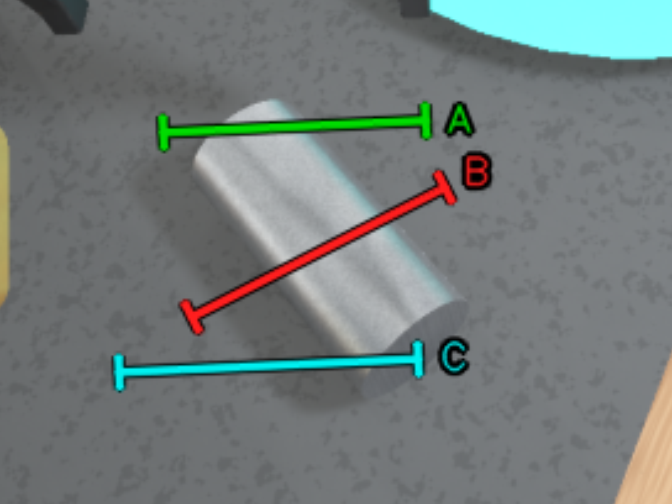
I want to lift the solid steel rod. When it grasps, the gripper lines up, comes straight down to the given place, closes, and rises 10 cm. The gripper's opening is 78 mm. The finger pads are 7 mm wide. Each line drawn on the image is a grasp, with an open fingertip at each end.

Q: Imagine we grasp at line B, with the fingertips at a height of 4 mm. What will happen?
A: It's held firmly, and lifts cleanly.
